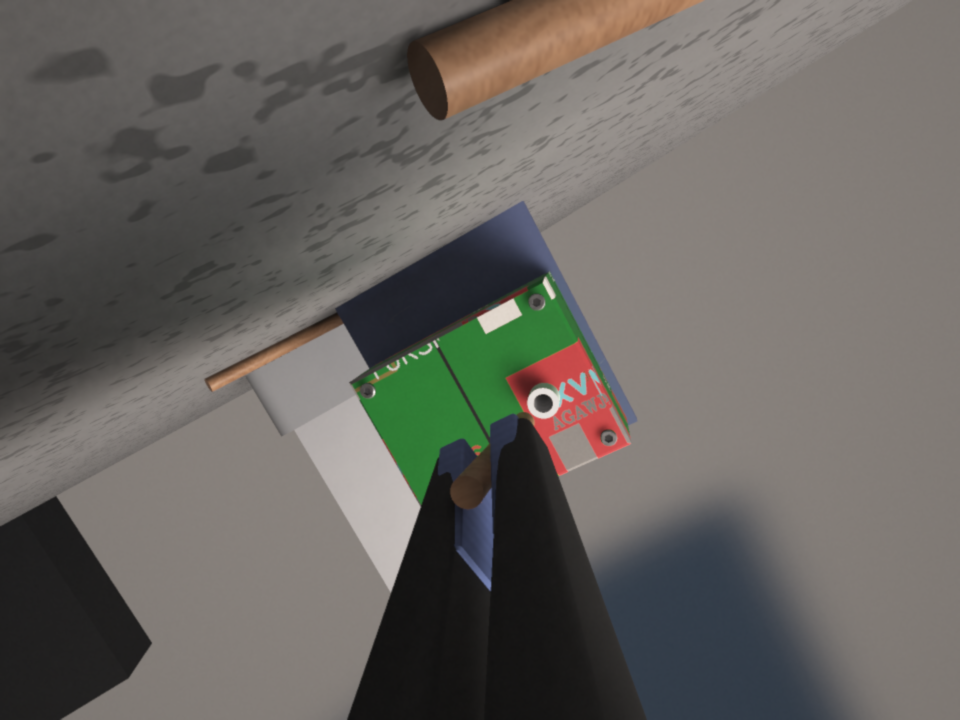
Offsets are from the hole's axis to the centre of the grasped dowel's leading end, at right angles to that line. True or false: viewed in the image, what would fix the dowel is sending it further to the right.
True

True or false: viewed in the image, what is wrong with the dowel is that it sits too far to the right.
False

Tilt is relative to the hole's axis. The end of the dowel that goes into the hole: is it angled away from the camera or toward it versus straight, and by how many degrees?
Away from the camera, 6°

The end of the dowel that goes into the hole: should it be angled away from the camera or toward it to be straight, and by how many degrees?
Toward the camera, 6°

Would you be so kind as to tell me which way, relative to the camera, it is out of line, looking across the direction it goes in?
Toward the camera

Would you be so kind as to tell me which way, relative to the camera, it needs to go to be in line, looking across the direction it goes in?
Away from the camera

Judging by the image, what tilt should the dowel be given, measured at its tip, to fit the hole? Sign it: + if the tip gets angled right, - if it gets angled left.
-5°

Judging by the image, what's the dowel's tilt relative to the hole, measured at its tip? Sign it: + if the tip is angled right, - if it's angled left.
5°
